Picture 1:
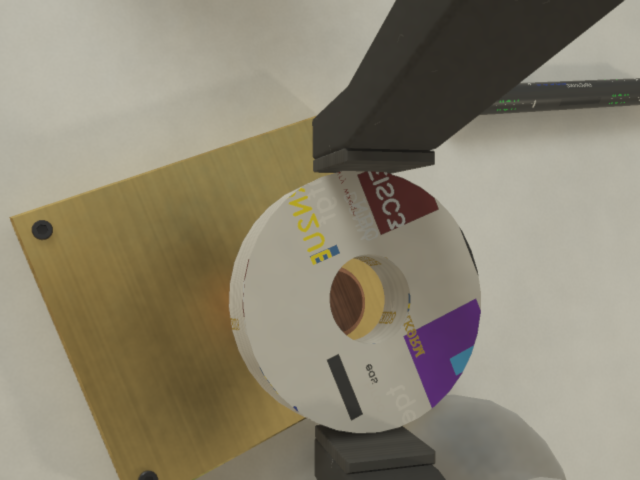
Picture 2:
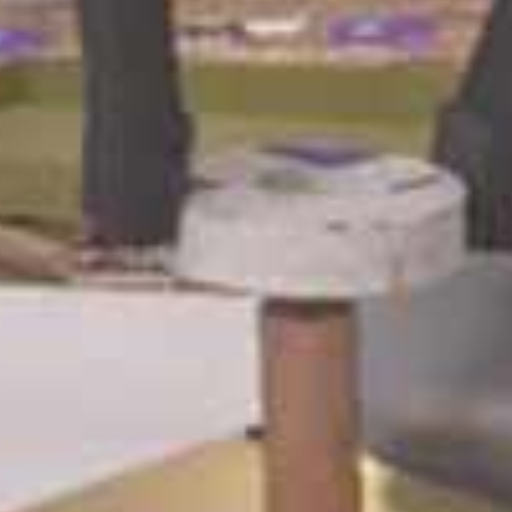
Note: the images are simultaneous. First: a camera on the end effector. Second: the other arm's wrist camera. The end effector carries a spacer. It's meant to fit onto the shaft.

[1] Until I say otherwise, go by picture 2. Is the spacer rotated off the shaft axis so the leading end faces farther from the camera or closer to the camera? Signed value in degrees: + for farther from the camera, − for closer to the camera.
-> 0.0
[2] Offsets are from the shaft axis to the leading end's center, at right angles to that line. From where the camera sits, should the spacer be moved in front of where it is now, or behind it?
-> behind
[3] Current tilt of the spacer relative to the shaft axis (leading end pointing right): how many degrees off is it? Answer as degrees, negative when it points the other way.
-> -2.9
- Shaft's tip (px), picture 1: (334, 301)
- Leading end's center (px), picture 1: (347, 299)
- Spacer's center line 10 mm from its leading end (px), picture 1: (369, 298)
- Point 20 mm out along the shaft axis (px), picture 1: (378, 296)
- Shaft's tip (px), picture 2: (305, 299)
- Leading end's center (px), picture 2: (304, 250)
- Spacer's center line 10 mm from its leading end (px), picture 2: (305, 187)
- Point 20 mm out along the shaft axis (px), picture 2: (301, 173)
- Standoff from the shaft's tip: 8.1 mm
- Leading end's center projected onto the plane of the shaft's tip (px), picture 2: (306, 300)
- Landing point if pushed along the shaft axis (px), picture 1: (331, 300)
